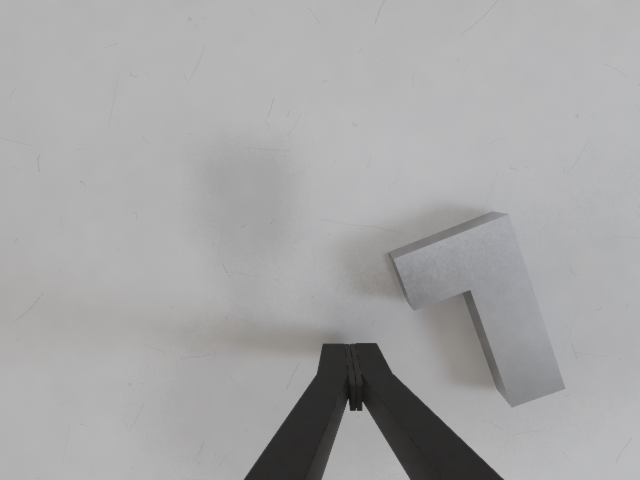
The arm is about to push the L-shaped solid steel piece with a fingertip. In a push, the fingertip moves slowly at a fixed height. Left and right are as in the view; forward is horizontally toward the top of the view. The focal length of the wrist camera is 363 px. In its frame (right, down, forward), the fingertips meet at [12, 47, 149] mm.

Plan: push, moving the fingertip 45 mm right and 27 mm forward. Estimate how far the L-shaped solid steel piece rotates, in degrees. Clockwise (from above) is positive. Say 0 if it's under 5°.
19

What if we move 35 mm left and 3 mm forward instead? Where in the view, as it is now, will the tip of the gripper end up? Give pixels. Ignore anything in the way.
[265, 346]

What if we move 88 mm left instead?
[136, 353]

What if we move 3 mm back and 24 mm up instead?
[354, 395]

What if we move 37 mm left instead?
[260, 354]
